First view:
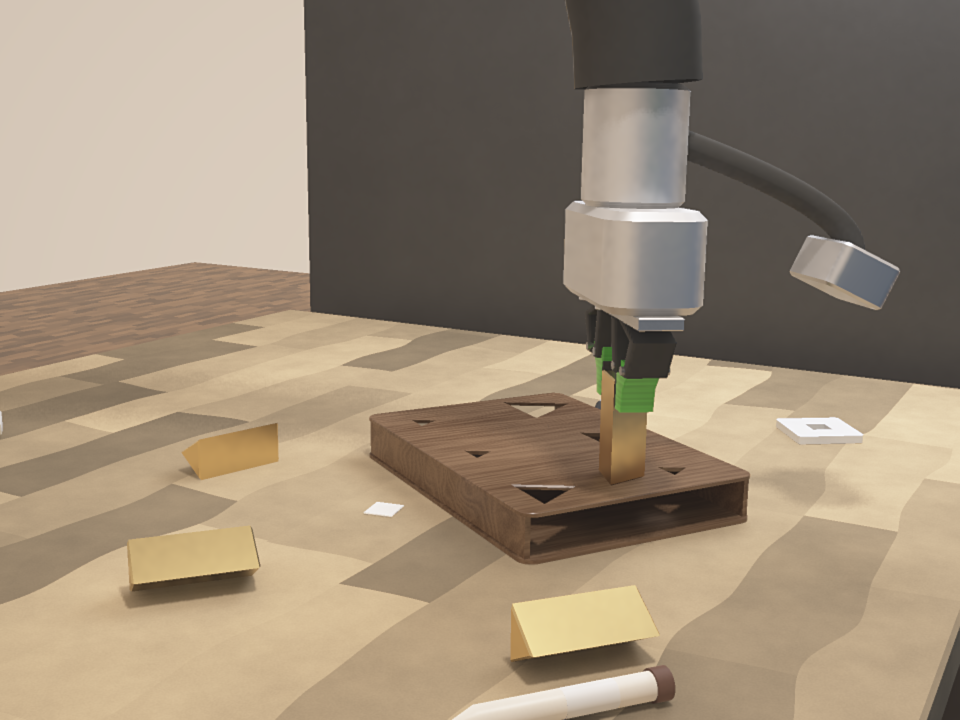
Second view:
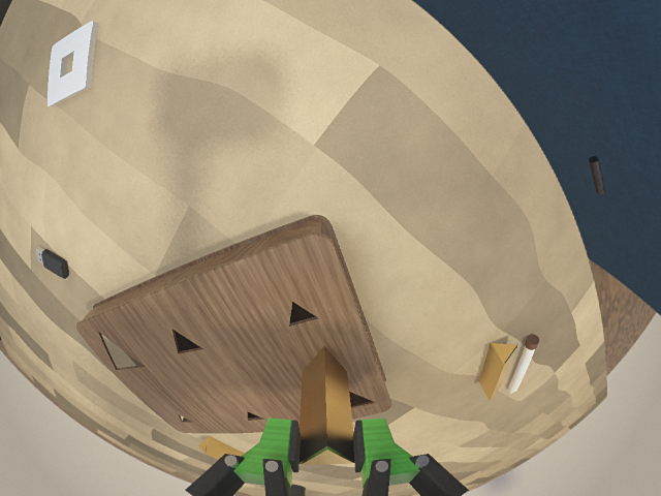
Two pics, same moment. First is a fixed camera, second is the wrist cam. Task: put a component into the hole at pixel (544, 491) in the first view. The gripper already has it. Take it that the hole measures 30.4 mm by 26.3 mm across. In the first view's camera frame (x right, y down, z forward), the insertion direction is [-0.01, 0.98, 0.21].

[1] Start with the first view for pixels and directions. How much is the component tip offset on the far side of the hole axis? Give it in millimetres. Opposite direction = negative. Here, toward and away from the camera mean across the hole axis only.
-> 25.1
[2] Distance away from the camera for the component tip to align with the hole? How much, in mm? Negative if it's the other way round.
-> -25.1
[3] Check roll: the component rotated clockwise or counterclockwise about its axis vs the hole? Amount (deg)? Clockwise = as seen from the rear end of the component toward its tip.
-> 19 degrees clockwise
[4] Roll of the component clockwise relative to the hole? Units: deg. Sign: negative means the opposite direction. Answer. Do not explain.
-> 19
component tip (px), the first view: (617, 478)
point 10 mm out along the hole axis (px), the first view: (544, 472)
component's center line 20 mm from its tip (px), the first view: (619, 441)
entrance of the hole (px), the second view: (349, 402)
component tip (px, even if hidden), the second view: (324, 362)
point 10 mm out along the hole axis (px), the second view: (350, 414)
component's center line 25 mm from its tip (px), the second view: (325, 401)
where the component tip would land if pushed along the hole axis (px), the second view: (324, 362)
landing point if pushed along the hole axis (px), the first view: (617, 478)
